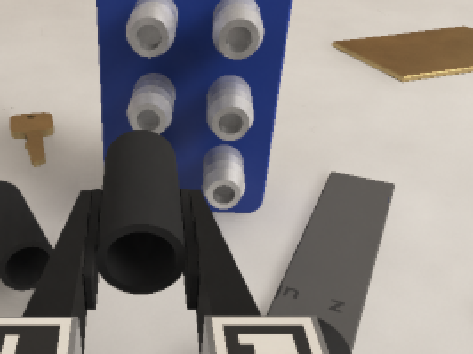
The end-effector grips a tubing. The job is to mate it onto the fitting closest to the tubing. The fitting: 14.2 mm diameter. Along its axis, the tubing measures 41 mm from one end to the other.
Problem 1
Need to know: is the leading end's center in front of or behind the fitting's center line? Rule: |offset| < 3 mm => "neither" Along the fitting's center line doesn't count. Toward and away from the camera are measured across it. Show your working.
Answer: Leading end at (140, 161), fitting at (148, 120)
Gap along the axis ≈ 29.9 mm
Pushed straight on, it lands at (150, 115)
Its miss has a component of 6.0 px toward the viewer
Scale that way ≈ 3.07 px/mm
Offset = 6.0 / 3.07 = 2.0 mm
=> neither
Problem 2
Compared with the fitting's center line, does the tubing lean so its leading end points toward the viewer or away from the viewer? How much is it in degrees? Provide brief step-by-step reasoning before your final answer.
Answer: Leading end at (140, 161)
30 mm back along its center line: (140, 229)
If it were straight, that would be at (126, 226)
The difference has a component of 0.4 px away from the viewer
At about 3.74 px/mm, that's 0.4 / 3.74 = 0.1 mm
Its rear end leans asin(0.1 / 30) = 0° that way
=> 0 degrees
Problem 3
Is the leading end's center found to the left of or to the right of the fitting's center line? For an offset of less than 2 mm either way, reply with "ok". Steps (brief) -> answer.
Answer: Leading end at (140, 161), fitting at (148, 120)
Gap along the axis ≈ 29.9 mm
Pushed straight on, it lands at (150, 115)
Its miss has a component of 1.1 px to the right
Scale that way ≈ 3.29 px/mm
Offset = 1.1 / 3.29 = 0.3 mm
=> ok
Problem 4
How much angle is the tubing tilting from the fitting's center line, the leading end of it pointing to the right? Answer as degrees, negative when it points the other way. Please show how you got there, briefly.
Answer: Leading end at (140, 161)
30 mm back along its center line: (140, 229)
If it were straight, that would be at (126, 226)
The difference has a component of 14.8 px to the right
At about 4.56 px/mm, that's 14.8 / 4.56 = 3.2 mm
Its rear end leans asin(3.2 / 30) = 6° that way, so its leading end points to the left
=> -6
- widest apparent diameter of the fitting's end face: 36 px
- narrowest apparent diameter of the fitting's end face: 34 px
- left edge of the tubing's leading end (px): (105, 155)
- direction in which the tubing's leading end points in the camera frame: [0.01, -0.61, 0.79]
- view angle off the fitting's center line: 24 degrees
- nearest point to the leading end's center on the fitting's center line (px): (137, 167)
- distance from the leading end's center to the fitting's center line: 2.0 mm
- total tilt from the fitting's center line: 6 degrees
